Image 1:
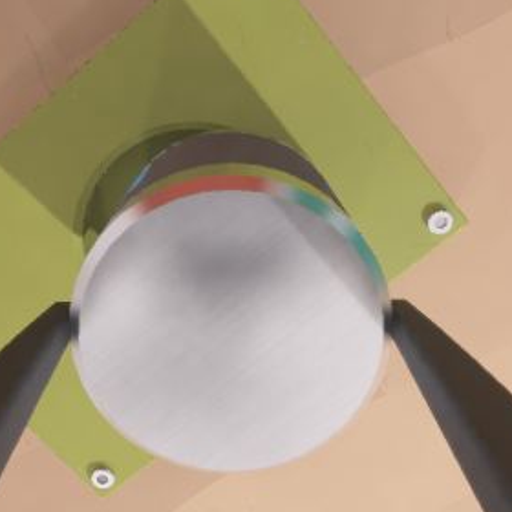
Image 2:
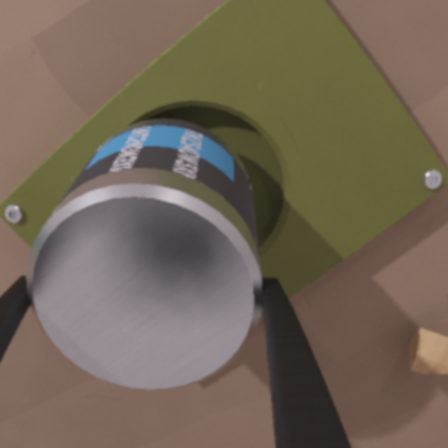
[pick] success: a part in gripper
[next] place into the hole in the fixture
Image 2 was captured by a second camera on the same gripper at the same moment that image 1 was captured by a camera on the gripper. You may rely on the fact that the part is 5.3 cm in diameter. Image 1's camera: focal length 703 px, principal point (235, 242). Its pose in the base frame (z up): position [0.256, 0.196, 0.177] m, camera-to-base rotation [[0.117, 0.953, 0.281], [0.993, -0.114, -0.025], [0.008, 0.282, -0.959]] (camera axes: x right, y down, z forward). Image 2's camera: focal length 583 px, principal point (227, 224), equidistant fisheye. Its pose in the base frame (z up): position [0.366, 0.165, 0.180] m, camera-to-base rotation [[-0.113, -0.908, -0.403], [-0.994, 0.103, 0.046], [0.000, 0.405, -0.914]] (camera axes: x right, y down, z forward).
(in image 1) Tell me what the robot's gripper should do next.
Shift the part 9 mm left and 3 mm away from the camera. Then guide it straight in.
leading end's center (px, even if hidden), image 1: (230, 237)
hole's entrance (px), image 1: (194, 244)
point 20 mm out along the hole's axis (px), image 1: (190, 270)
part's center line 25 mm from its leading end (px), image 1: (231, 270)
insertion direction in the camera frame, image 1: [-0.01, -0.28, 0.96]
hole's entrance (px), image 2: (195, 195)
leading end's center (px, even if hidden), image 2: (166, 200)
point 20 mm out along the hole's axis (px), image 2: (191, 221)
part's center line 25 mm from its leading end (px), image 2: (157, 234)
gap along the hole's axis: 0 mm
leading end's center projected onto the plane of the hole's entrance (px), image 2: (166, 200)
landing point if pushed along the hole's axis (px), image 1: (230, 237)
